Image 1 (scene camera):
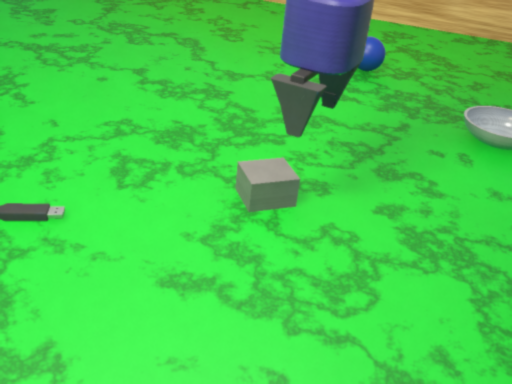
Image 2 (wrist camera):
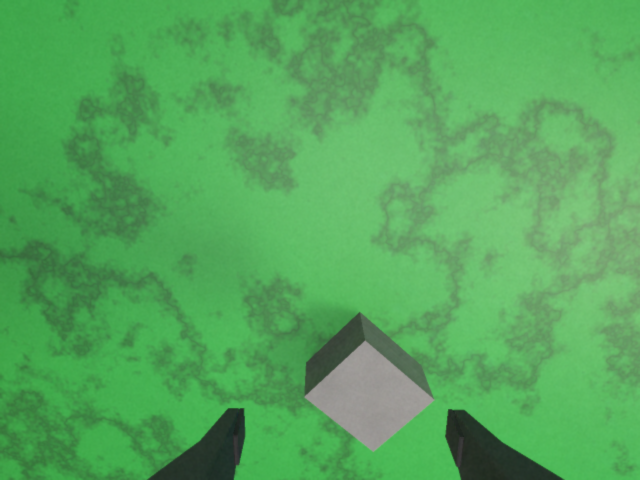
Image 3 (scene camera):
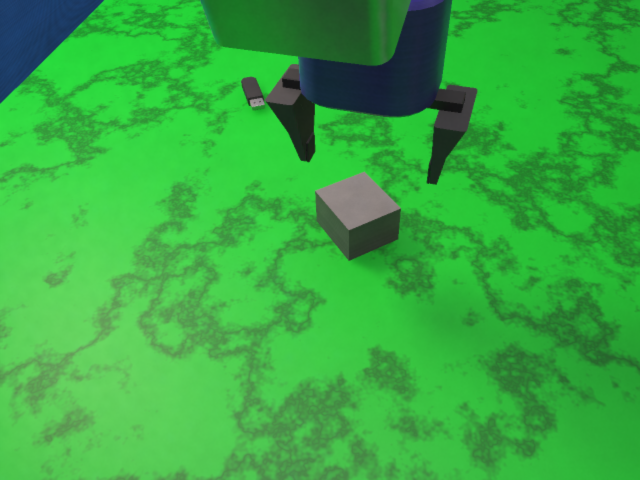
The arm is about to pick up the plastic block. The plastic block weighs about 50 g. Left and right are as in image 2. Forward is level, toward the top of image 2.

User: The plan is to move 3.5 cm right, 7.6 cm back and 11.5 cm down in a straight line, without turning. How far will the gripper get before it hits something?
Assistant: About 10.3 cm
